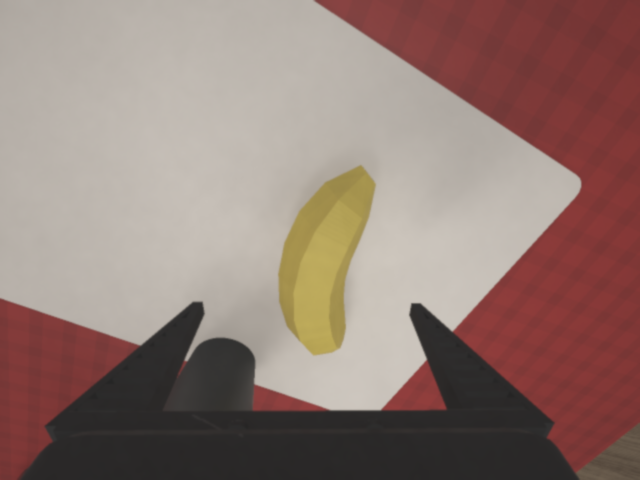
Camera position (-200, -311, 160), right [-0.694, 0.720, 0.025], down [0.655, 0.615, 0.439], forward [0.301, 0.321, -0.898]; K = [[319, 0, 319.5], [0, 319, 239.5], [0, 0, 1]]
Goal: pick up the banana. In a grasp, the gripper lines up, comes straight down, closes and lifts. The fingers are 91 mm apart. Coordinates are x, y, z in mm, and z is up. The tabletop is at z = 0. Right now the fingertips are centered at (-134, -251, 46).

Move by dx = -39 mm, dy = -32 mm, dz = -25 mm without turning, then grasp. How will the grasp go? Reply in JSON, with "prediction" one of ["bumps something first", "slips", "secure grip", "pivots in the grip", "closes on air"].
{"prediction": "closes on air"}

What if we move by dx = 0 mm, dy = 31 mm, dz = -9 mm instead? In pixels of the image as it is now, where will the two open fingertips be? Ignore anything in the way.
(261, 330) and (443, 330)

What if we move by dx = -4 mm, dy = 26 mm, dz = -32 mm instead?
(265, 292) and (429, 293)
